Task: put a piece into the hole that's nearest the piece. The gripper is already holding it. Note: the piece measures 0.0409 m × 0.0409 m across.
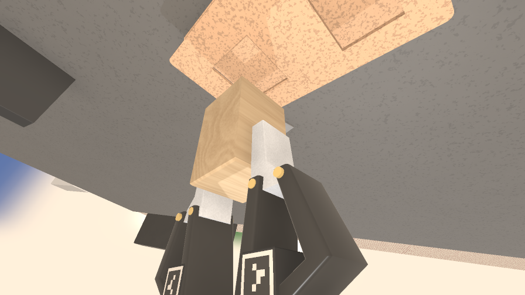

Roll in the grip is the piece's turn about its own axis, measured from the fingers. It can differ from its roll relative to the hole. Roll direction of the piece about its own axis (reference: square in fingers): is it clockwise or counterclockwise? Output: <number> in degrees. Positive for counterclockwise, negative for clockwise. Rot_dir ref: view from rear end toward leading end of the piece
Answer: 0

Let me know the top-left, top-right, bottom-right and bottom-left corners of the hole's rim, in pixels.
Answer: (211, 69), (246, 36), (287, 79), (250, 102)

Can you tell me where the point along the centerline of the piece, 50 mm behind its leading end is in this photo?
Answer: (241, 166)

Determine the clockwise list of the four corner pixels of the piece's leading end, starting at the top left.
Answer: (208, 107), (242, 76), (281, 107), (246, 131)

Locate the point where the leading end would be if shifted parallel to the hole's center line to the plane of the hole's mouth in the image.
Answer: (253, 81)

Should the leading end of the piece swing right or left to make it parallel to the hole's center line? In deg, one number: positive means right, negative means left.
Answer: +10

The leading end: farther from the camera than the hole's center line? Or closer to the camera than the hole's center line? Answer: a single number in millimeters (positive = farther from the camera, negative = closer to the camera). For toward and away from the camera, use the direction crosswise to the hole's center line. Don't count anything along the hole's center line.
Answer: +4.8

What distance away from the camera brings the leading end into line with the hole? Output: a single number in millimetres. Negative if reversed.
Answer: -4.8

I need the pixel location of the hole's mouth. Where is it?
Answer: (248, 74)

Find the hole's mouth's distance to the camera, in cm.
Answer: 18.2 cm

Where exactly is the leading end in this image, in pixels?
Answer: (244, 107)

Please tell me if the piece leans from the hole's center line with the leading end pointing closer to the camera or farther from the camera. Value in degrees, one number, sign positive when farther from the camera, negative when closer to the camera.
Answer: +6

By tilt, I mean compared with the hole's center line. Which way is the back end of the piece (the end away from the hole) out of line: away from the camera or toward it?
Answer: Toward it

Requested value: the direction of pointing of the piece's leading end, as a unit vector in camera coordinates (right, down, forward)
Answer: [0.00, -0.82, 0.58]
